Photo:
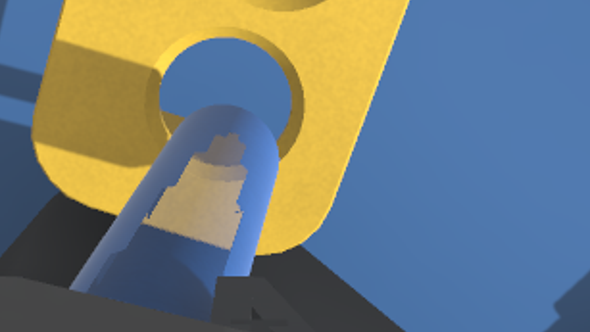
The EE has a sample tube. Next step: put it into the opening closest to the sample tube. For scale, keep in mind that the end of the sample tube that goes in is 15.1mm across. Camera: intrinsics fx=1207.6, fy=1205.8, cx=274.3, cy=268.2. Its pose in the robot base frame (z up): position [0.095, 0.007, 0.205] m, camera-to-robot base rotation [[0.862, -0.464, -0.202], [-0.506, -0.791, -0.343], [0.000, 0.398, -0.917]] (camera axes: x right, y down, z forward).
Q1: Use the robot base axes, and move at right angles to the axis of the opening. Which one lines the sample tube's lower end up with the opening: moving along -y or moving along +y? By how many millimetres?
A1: +y, 4.5 mm
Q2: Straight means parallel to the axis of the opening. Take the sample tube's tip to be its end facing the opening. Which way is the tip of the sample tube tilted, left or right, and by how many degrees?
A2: Right, 4.8 degrees
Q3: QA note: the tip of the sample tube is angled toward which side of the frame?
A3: Right
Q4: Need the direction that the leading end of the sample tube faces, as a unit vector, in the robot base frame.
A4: [0.03, -0.10, -0.99]
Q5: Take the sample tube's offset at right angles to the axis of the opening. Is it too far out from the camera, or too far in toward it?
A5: Too far out from the camera, 5.1 mm.
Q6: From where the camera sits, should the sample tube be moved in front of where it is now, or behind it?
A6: in front
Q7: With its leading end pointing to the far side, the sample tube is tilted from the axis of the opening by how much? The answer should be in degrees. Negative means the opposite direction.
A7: +3.3
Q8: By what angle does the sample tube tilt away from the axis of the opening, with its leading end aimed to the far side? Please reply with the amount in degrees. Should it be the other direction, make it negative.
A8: +3.3
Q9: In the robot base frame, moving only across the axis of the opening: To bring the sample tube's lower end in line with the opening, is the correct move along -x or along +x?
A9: +x
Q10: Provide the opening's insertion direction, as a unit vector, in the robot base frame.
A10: [0.00, 0.00, -1.00]
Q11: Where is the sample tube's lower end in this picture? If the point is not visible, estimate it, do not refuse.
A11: [224, 157]
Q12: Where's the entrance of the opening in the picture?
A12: [224, 106]
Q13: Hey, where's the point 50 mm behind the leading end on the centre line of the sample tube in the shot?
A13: [166, 284]
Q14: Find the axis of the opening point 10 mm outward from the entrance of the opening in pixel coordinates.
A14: [221, 127]
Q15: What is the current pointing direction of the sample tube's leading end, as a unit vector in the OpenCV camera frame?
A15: [0.07, -0.33, 0.94]
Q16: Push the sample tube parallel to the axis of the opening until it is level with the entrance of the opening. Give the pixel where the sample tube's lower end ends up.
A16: [226, 141]
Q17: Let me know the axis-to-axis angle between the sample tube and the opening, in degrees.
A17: 5.8 degrees
